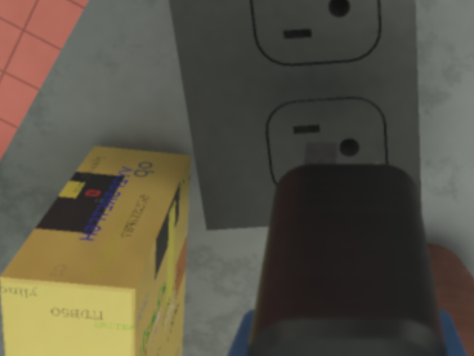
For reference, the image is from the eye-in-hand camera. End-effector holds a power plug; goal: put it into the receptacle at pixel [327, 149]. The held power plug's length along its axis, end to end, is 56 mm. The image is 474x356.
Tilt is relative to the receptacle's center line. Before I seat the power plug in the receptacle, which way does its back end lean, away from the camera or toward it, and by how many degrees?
Away from the camera, by 2 degrees.
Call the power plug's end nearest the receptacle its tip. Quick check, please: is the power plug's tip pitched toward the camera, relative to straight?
Yes
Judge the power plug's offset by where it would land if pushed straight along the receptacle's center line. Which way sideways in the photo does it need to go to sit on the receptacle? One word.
left
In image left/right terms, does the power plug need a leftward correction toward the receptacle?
Yes
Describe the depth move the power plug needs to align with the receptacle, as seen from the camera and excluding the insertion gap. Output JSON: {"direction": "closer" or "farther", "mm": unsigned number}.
{"direction": "farther", "mm": 14}
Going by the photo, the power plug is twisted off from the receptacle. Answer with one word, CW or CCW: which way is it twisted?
CW
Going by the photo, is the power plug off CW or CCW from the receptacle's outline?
It's off 3° CW.
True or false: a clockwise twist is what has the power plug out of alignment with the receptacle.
True
